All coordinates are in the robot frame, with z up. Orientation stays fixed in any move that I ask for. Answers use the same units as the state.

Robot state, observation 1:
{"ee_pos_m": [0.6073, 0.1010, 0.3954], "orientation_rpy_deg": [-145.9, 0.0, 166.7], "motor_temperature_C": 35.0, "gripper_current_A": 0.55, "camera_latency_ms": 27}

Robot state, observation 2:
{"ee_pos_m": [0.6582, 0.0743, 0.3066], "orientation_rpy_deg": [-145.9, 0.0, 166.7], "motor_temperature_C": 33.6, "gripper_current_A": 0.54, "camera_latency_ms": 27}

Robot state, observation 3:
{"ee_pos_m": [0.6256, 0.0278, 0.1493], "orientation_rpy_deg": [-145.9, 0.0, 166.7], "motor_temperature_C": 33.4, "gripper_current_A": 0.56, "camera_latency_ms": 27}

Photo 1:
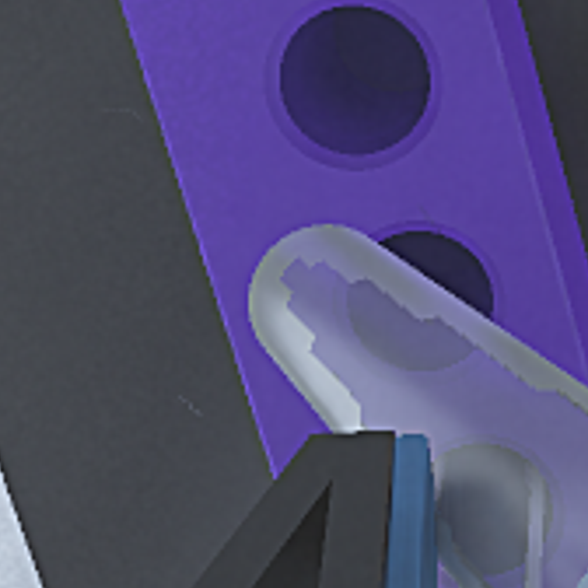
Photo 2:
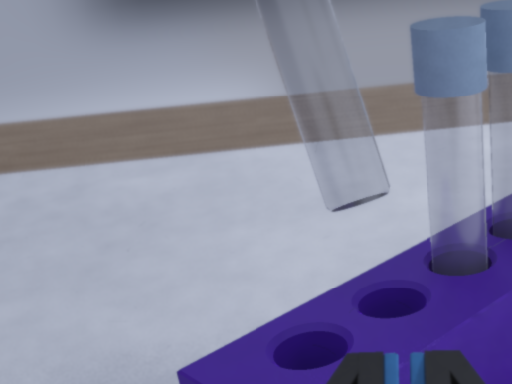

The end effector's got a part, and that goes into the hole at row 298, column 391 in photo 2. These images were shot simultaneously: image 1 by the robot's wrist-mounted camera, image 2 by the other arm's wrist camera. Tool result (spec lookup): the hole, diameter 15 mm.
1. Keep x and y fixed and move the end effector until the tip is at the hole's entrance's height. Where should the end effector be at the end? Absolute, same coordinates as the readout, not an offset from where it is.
[0.6256, 0.0278, 0.1228]

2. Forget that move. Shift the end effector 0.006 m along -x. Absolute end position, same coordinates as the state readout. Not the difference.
[0.6196, 0.0278, 0.1493]
